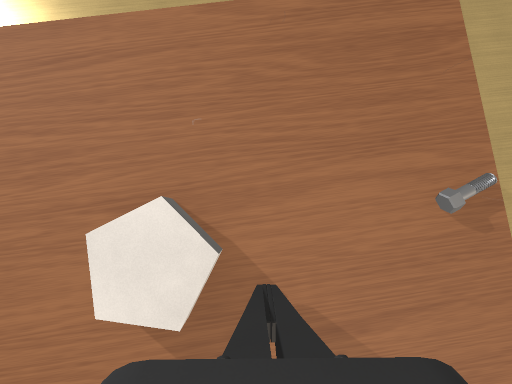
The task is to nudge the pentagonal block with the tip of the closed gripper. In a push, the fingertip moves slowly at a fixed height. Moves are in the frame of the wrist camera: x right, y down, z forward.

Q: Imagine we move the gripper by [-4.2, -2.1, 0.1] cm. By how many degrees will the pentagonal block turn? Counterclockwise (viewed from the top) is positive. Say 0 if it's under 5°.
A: 15

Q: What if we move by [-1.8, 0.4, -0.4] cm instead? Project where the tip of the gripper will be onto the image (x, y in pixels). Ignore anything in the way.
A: [233, 301]

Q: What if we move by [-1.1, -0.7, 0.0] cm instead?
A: [247, 280]
